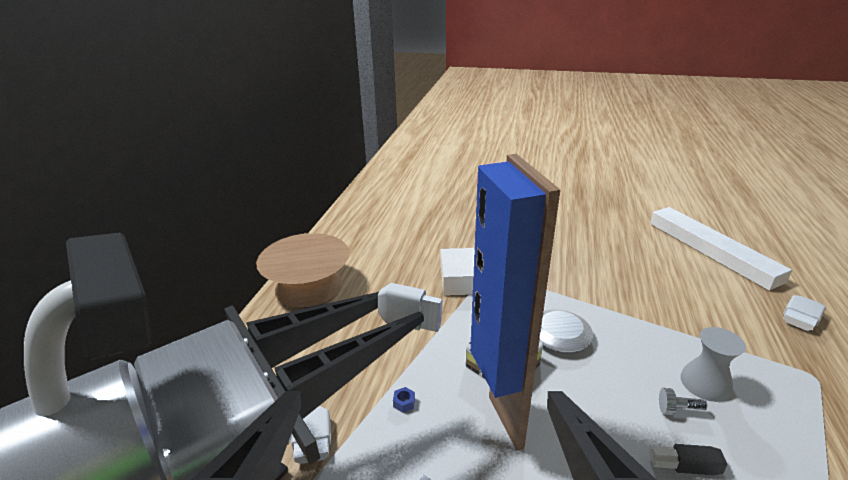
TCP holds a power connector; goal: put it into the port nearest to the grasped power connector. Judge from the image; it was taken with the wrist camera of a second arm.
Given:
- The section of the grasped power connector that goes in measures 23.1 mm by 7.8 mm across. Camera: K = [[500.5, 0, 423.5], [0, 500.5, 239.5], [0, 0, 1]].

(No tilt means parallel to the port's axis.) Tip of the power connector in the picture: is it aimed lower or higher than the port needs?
lower
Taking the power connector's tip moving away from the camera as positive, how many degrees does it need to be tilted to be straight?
24.4°
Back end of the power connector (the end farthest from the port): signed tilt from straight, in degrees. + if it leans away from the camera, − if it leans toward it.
24.4°
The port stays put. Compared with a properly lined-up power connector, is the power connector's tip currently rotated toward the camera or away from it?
The tip is rotated 24.4° toward the camera.
